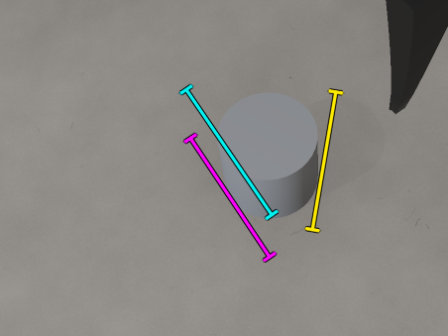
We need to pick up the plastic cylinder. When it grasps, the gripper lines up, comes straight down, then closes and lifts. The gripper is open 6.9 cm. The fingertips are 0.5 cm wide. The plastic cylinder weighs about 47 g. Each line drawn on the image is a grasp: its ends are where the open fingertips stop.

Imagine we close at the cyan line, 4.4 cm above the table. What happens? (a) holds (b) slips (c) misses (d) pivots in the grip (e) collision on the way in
c
